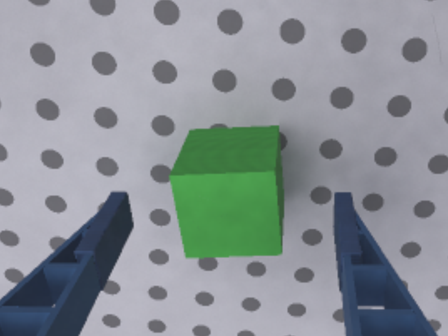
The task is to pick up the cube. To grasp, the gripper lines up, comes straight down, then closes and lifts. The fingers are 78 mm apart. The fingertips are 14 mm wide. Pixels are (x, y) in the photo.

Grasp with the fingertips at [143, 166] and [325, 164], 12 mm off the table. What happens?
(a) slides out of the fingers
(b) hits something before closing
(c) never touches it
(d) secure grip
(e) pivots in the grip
d
